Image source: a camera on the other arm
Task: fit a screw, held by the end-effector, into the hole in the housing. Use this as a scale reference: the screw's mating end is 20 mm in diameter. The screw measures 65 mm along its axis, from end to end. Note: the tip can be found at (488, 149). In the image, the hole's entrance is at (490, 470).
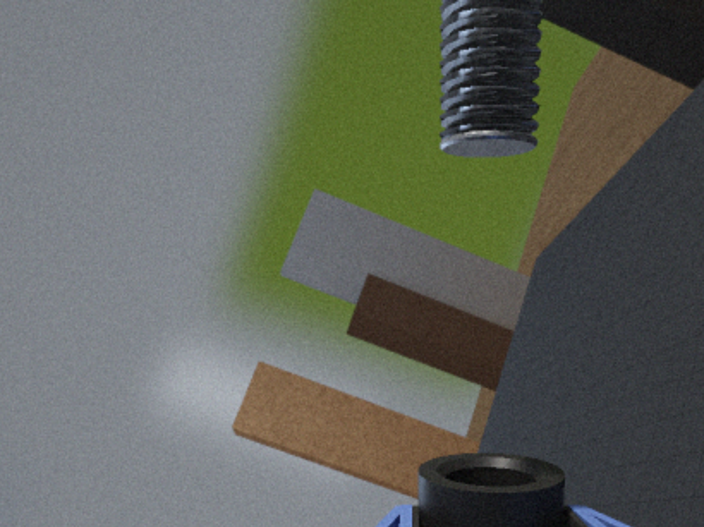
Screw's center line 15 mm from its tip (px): (490, 66)
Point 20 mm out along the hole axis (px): (492, 383)
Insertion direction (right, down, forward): [0.00, 0.98, 0.18]
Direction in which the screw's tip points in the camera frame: [0.01, 0.98, 0.21]
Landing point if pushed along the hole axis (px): (481, 478)
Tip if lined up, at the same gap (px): (498, 155)
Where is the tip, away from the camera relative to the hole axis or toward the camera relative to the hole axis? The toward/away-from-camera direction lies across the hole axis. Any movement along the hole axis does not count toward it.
Toward
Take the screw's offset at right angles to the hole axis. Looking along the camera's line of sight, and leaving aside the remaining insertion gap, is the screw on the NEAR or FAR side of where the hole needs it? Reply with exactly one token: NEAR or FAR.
NEAR
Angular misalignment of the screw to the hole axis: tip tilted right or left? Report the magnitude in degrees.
0°
